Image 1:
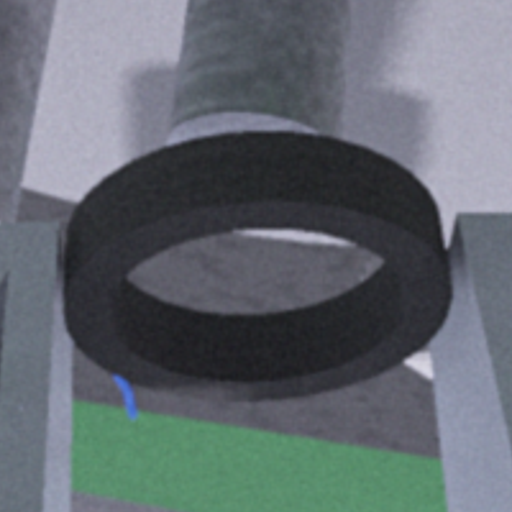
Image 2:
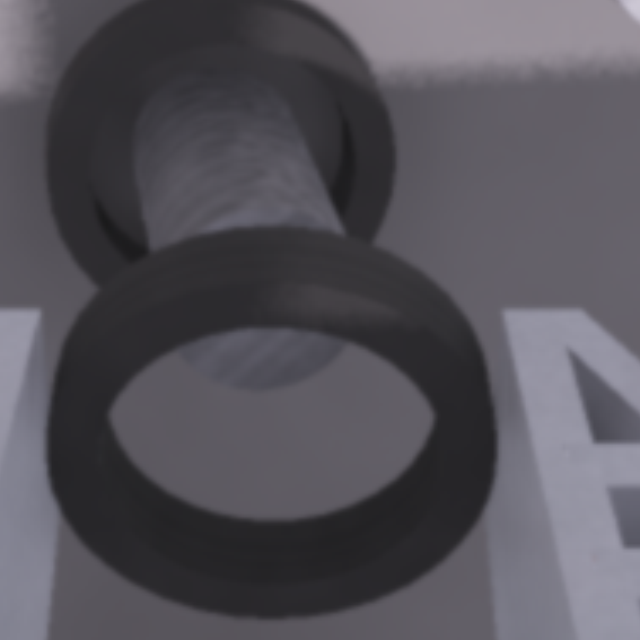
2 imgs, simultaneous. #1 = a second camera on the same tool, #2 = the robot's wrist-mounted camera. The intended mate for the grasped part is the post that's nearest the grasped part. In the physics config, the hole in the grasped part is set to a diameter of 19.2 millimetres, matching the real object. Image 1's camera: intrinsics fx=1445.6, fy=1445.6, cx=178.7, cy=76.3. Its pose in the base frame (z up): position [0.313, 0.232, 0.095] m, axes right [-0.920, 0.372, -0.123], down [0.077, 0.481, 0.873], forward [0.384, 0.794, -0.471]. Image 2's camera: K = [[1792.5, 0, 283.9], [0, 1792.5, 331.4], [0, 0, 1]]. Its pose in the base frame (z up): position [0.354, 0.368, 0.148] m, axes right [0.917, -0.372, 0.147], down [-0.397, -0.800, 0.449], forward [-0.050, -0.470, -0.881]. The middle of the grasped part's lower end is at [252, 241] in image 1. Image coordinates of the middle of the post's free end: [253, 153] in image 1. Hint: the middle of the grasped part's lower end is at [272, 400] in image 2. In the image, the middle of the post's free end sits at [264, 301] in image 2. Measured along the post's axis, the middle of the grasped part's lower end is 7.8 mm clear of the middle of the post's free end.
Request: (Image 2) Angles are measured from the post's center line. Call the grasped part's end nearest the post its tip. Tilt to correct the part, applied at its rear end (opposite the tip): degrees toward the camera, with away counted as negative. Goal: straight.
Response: 8.8°

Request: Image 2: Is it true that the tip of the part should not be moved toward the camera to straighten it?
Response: Yes

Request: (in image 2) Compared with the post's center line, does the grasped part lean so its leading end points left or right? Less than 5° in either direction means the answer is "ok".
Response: right

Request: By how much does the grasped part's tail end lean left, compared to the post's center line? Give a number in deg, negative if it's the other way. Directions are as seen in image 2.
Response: 10.8

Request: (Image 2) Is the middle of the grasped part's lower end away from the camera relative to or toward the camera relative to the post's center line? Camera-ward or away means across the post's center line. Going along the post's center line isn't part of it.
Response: away

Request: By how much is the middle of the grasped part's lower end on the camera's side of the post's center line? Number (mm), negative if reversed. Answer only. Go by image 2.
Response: -2.4
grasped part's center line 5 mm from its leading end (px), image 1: [256, 306]
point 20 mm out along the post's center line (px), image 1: [222, 430]
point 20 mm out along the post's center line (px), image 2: [317, 470]
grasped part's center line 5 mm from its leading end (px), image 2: [271, 458]
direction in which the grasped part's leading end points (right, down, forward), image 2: [0.00, -0.62, 0.79]
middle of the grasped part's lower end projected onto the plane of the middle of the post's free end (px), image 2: [254, 340]
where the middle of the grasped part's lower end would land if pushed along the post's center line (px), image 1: [263, 138]
